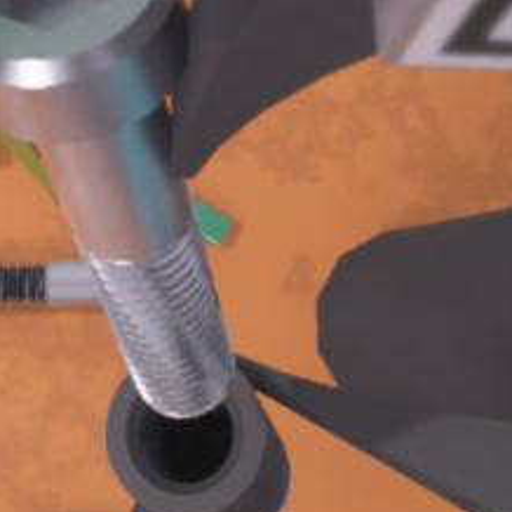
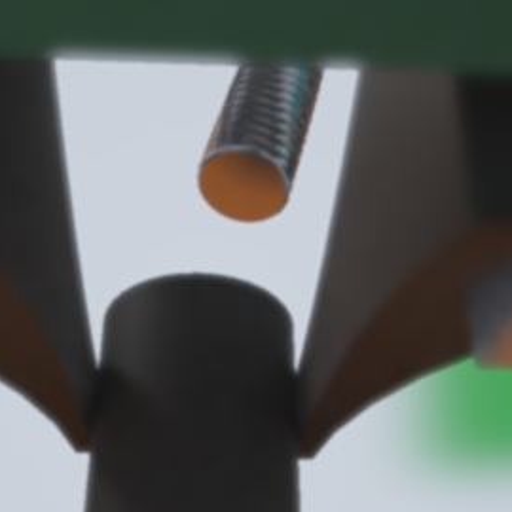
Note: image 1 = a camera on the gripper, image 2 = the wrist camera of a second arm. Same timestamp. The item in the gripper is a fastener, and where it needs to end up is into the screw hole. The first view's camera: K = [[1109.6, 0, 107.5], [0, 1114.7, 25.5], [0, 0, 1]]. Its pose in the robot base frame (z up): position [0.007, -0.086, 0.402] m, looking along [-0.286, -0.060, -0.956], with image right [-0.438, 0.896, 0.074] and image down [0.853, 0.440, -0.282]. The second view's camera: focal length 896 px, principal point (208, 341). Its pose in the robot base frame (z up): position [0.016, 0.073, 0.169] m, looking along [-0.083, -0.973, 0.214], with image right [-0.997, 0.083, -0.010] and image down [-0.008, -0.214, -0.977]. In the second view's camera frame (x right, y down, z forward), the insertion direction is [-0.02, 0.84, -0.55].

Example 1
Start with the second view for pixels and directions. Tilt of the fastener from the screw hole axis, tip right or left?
Left
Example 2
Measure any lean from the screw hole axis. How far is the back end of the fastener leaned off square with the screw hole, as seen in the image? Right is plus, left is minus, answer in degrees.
13°
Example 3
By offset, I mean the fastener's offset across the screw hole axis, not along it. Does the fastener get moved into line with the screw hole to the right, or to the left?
left
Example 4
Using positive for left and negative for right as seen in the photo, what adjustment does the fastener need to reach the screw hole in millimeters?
+6 mm
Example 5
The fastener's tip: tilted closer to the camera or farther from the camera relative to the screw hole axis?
Closer
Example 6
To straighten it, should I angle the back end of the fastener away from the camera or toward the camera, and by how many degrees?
Toward the camera, 7 degrees
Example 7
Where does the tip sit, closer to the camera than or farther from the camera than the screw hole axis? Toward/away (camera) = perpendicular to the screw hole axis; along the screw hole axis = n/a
Closer
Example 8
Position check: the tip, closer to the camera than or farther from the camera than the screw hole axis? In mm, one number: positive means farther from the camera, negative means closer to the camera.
-2
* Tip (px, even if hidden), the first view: (185, 370)
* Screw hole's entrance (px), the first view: (184, 430)
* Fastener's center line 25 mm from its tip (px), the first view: (157, 287)
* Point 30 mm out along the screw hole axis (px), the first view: (152, 399)
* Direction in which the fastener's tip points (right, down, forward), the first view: [0.20, 0.67, 0.71]
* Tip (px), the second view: (241, 188)
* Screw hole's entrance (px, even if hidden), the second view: (198, 330)
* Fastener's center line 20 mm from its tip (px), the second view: (266, 116)
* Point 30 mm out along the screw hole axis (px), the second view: (203, 179)
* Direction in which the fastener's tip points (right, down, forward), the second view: [-0.24, 0.74, -0.63]
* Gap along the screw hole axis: 27 mm
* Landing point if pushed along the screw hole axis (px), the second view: (241, 325)
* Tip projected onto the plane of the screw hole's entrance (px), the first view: (209, 401)
